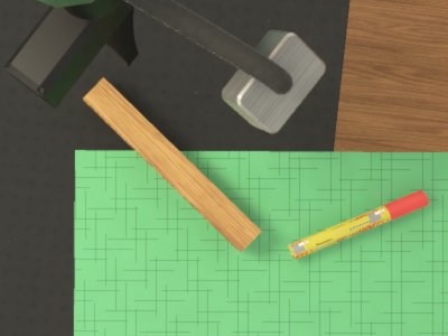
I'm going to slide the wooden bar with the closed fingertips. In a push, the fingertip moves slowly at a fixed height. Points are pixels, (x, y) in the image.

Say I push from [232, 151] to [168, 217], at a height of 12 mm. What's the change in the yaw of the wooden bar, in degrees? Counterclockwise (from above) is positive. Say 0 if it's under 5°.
-30
